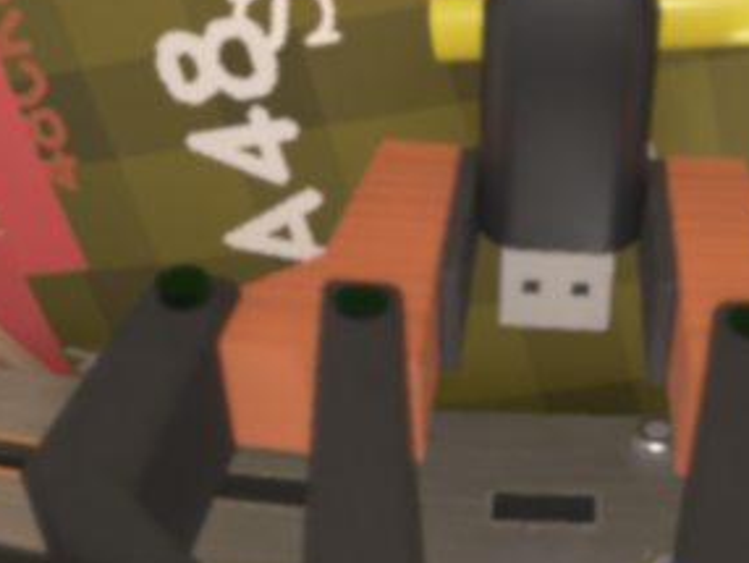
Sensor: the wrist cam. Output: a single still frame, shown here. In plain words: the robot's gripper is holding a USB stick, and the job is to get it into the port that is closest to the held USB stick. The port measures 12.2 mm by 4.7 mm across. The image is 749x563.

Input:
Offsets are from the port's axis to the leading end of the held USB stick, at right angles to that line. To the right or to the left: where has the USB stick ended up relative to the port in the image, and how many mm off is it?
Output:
To the right, 0.9 mm
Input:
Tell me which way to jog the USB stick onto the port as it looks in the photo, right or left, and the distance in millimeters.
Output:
Left, 0.9 millimeters
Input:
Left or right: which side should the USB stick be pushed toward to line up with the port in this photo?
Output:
left
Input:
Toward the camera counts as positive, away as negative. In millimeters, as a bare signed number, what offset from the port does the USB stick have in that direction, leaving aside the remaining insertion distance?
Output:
-7.6
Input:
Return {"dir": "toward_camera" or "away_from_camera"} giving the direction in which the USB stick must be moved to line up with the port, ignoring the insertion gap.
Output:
{"dir": "toward_camera"}
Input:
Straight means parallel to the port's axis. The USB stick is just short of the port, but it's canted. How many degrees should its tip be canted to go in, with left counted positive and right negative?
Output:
-2°
